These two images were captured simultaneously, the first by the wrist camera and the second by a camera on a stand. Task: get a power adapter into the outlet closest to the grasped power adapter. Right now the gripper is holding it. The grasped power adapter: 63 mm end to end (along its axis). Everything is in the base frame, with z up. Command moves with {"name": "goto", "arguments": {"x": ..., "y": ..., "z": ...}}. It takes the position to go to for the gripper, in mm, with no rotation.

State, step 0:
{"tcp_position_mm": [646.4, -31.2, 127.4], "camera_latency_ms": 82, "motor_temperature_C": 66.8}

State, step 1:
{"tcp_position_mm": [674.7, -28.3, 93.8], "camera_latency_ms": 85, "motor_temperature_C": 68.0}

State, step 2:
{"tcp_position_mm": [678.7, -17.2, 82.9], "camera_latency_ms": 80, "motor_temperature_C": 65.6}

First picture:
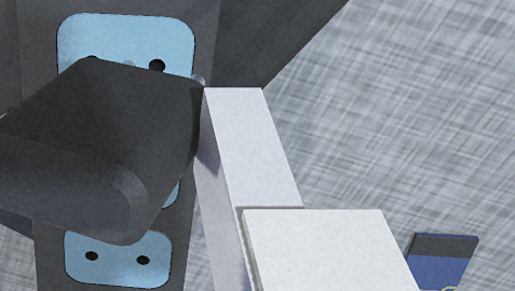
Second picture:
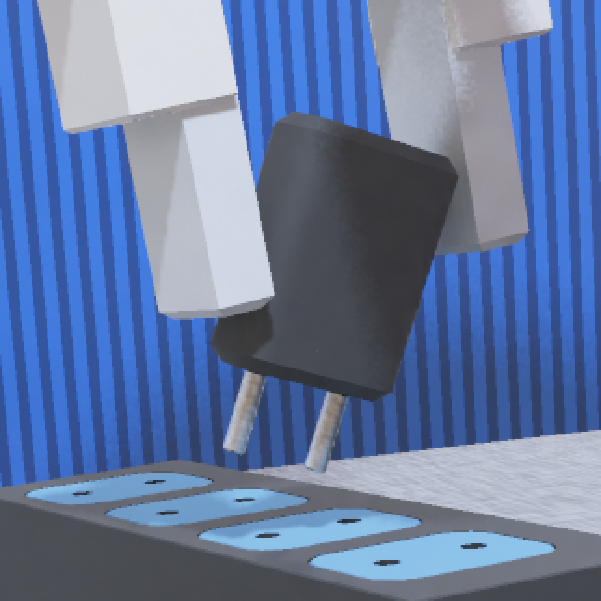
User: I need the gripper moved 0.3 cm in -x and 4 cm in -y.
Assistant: {"name": "goto", "arguments": {"x": 675.7, "y": -57.2, "z": 82.9}}

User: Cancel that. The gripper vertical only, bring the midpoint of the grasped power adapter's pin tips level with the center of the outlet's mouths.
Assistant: {"name": "goto", "arguments": {"x": 678.7, "y": -17.2, "z": 67.4}}
